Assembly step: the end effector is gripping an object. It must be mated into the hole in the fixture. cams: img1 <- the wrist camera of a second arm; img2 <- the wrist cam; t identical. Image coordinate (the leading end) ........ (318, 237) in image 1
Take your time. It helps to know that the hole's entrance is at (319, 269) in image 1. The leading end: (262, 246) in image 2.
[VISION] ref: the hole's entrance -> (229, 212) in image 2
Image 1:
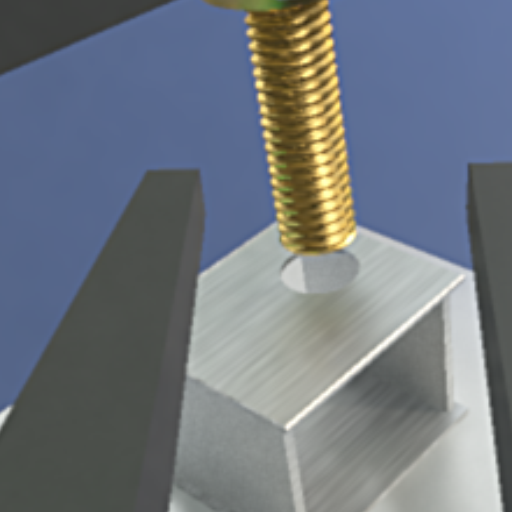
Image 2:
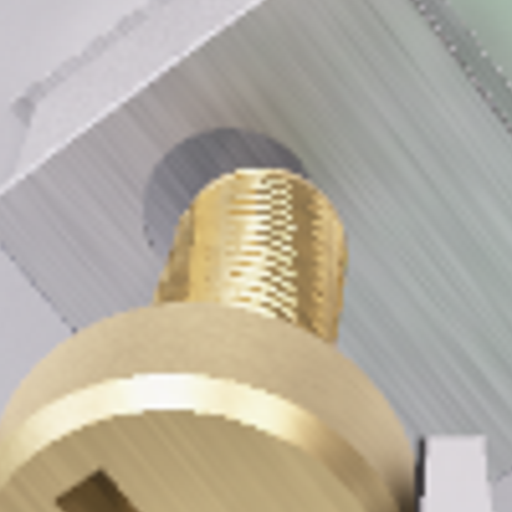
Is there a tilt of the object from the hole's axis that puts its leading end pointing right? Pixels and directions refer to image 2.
Yes
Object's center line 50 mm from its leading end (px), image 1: (292, 51)
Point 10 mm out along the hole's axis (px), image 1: (316, 238)
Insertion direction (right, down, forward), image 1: [0.08, 0.82, 0.57]
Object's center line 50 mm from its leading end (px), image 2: (220, 428)
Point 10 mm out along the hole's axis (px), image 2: (229, 240)
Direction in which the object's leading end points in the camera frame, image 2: [-0.01, -0.38, 0.92]
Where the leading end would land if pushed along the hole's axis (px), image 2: (261, 211)
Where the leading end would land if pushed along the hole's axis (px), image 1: (323, 277)
